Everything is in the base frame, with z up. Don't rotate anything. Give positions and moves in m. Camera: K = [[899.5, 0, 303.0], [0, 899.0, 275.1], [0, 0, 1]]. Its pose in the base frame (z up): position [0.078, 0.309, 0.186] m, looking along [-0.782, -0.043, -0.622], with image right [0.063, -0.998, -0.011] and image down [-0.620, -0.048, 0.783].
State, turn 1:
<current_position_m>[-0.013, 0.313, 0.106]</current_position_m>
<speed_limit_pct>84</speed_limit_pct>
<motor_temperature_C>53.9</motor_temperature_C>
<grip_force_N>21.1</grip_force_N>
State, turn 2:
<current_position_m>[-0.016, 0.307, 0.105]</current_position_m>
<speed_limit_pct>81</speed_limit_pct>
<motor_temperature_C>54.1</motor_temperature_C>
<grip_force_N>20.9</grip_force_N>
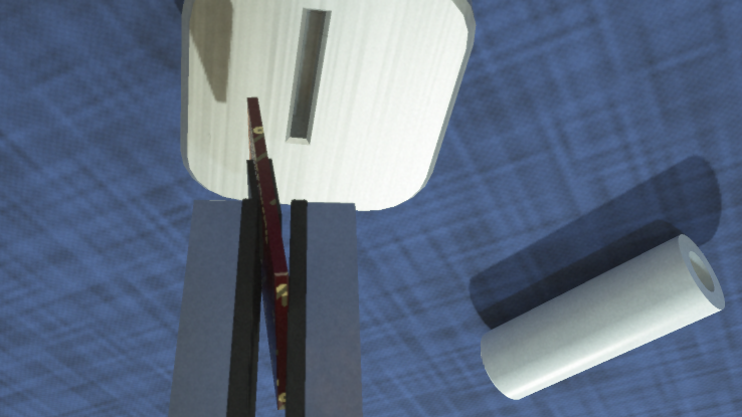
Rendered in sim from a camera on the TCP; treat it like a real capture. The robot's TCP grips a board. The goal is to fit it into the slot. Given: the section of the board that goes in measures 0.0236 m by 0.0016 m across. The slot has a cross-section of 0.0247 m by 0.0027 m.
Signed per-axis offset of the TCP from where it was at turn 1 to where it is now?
[-0.003, -0.006, -0.001]
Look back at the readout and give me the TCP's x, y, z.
[-0.016, 0.307, 0.105]
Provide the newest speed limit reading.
81%
